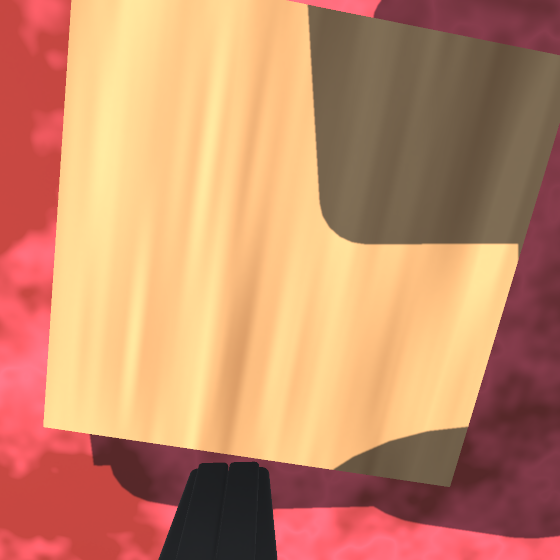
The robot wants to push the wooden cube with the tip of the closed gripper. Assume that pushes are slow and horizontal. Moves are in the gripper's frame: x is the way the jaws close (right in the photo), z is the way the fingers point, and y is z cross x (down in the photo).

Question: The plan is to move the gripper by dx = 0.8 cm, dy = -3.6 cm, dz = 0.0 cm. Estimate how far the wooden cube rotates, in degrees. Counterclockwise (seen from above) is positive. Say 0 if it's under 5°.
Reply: 0
